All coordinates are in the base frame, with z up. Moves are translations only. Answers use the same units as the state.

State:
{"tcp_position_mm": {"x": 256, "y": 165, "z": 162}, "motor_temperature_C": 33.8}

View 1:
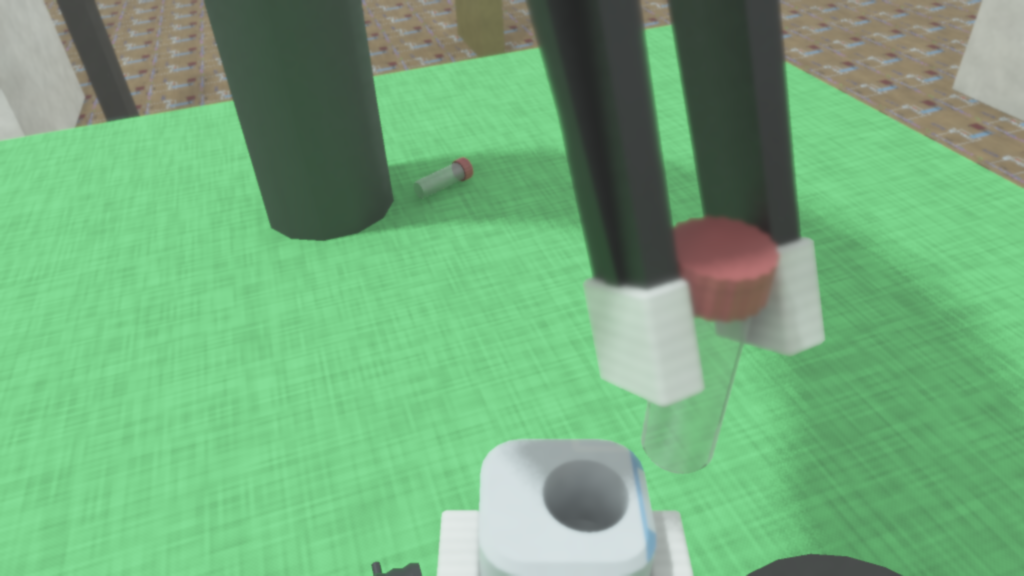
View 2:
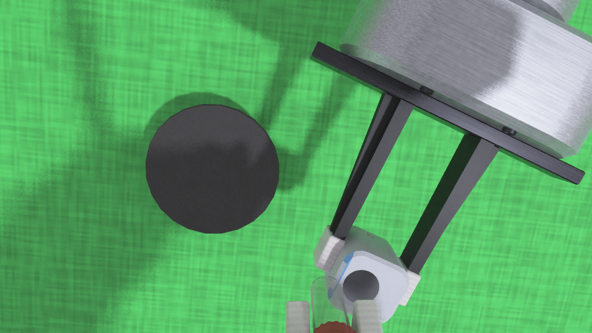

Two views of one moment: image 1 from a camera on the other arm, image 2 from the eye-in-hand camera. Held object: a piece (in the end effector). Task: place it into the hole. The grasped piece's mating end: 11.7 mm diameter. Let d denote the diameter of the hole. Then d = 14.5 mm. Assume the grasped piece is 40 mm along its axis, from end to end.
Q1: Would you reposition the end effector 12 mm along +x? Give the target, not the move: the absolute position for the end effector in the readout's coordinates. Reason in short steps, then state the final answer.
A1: Now at {"x": 256, "y": 165, "z": 162}
Move by {"x": 12, "y": 0, "z": 0}
x: 256 + 12 = 268
y: 165 + 0 = 165
z: 162 + 0 = 162
Answer: {"x": 268, "y": 165, "z": 162}
